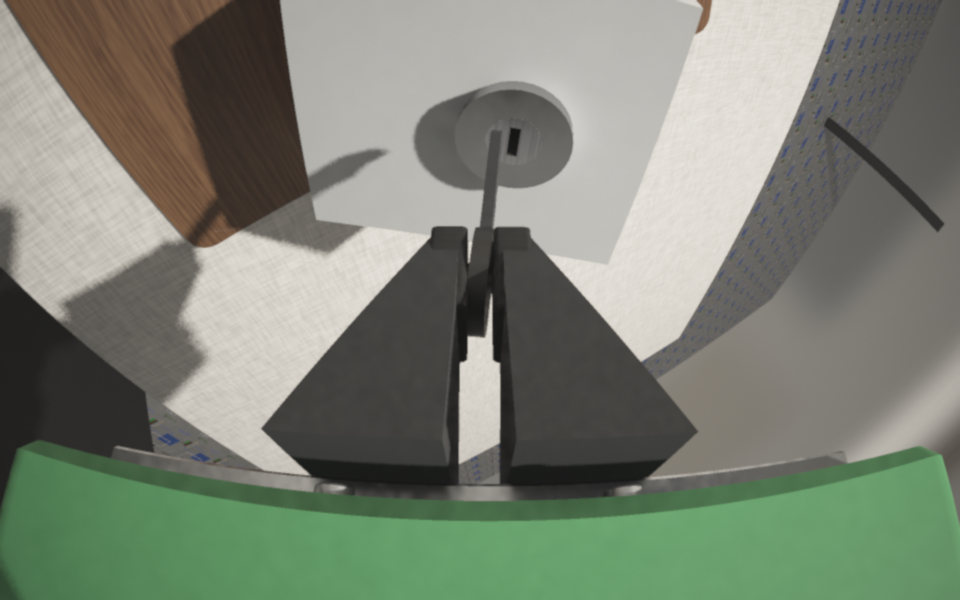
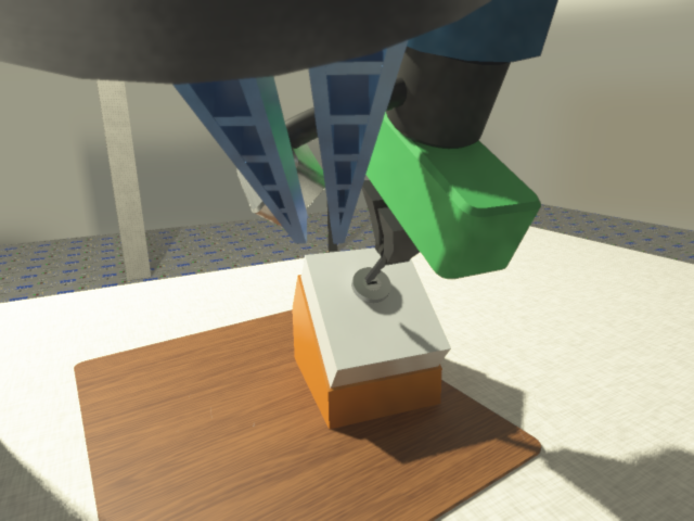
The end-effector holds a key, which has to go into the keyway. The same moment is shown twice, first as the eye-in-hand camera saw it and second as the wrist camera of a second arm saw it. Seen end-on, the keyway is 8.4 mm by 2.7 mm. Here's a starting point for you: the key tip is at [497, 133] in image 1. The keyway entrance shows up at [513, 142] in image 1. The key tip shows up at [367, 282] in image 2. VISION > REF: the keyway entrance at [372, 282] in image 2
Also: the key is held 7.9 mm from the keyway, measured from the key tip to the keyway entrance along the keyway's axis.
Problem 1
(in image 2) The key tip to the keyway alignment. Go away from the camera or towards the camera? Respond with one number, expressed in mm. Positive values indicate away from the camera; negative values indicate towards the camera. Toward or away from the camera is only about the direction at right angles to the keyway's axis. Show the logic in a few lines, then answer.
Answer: Image 2: leading end at [367, 282], keyway at [372, 282]
Image 1: leading end at [497, 133], keyway at [513, 142]
Let g be the gap along the axis, d the offset away from image 2's camera, and s the offset to the right in image 2
s ≈ -3.3 mm
In image 2 it looks -0.7 mm out along the axis: 0.62 g + 0.78 d + 0.01 s = -0.7
In image 1 it looks -4.0 mm across the axis (right is positive): 0.83 d - 0.57 s = -4.0
Solving: g = 7.8 mm, d = -7.1 mm
Answer: 7.1

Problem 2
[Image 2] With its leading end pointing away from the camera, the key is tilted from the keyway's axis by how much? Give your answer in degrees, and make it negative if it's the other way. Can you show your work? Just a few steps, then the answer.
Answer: Leading end at [367, 282]
20 mm back along its center line: [381, 264]
If it were straight, that would be at [373, 265]
The difference has a component of 5.0 px away from the camera
At about 1.09 px/mm, that's 5.0 / 1.09 = 4.6 mm
Its back end leans asin(4.6 / 20) = 13° that way, so its leading end points towards the camera
Answer: -13

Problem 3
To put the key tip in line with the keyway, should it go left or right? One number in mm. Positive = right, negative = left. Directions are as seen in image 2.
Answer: 3.3

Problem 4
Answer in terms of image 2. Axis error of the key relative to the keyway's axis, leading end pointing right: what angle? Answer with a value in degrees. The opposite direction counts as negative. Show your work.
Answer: Leading end at [367, 282]
20 mm back along its center line: [381, 264]
If it were straight, that would be at [373, 265]
The difference has a component of 6.7 px right
At about 1.44 px/mm, that's 6.7 / 1.44 = 4.7 mm
Its back end leans asin(4.7 / 20) = 14° that way, so its leading end points left
Answer: -14
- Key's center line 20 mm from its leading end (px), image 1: [489, 208]
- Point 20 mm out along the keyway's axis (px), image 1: [505, 191]
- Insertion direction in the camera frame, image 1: [0.14, -0.78, 0.61]
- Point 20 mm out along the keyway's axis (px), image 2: [378, 266]
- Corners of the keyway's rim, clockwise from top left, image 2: [366, 282], [376, 280], [377, 283], [367, 285]
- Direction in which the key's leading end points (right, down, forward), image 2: [-0.47, 0.67, 0.58]
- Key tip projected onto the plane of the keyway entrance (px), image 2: [365, 288]
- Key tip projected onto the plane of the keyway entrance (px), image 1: [500, 116]
